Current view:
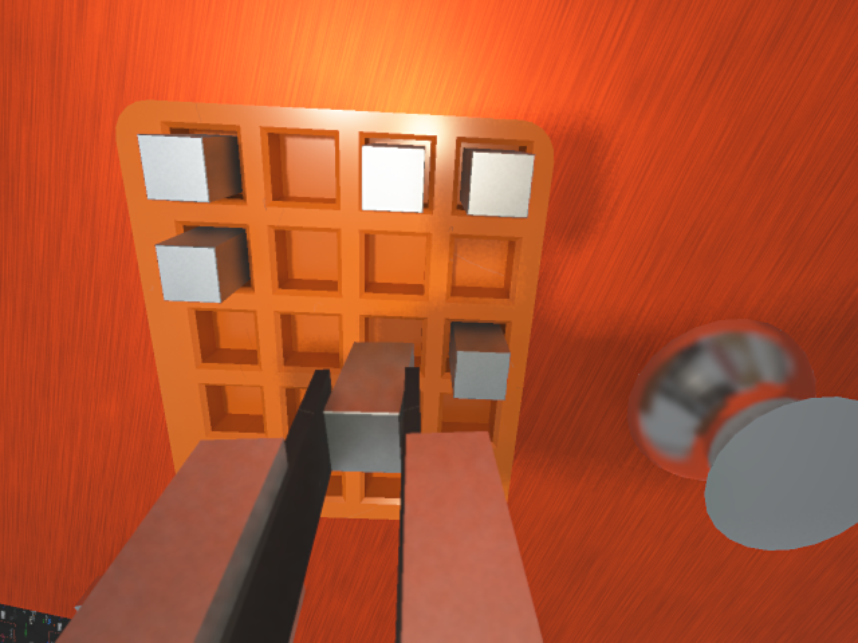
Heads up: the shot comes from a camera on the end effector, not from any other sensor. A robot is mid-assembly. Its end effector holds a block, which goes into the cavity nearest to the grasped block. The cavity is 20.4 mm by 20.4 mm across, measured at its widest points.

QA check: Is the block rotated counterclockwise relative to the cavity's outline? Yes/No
Yes
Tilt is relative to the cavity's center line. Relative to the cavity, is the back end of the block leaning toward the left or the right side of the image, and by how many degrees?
Toward the left side, 3 degrees
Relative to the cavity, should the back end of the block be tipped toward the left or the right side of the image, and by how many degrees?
Toward the right side, 3 degrees
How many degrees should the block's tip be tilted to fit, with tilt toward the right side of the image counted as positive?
-3°
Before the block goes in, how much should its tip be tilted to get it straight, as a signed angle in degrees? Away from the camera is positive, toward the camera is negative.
+4°
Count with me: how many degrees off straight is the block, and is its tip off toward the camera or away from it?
4 degrees, toward the camera.
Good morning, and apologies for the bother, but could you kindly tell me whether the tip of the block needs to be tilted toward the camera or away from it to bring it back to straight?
Away
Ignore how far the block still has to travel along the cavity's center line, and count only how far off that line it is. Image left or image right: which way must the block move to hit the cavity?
Image right
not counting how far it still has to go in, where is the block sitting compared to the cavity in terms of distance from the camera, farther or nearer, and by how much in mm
nearer, 7 mm
